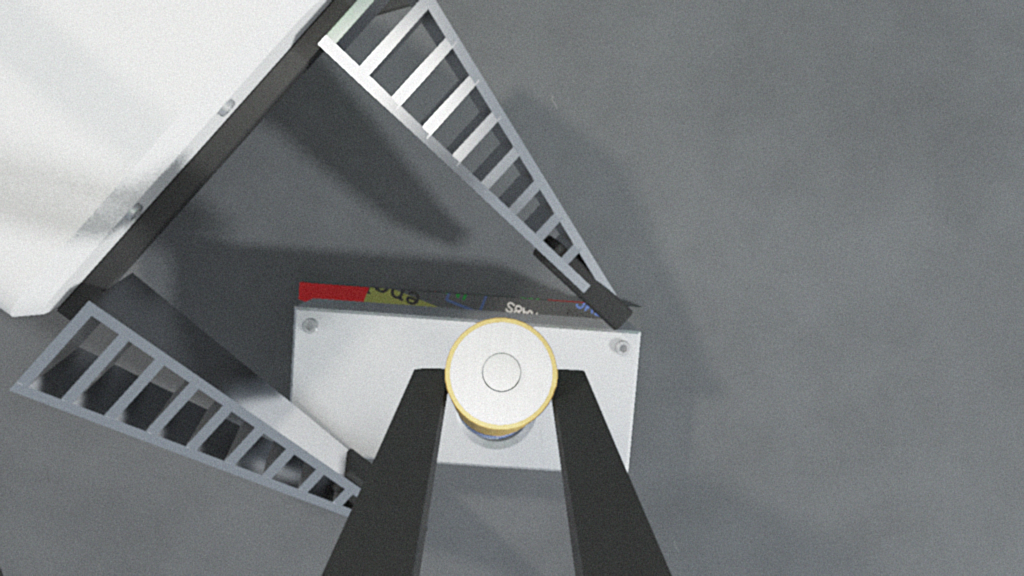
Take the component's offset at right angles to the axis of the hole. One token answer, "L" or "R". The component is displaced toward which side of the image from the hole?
L

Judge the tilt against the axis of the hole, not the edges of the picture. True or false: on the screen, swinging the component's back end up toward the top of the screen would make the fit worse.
True

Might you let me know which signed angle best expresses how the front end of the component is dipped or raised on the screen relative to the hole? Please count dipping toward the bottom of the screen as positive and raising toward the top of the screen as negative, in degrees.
+18°

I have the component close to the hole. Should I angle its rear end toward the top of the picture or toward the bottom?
Bottom

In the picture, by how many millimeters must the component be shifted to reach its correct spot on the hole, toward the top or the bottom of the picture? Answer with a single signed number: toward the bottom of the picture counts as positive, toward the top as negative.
+11 mm

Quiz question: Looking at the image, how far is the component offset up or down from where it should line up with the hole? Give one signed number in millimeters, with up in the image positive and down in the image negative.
+11 mm

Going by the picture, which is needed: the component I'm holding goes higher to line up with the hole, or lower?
lower
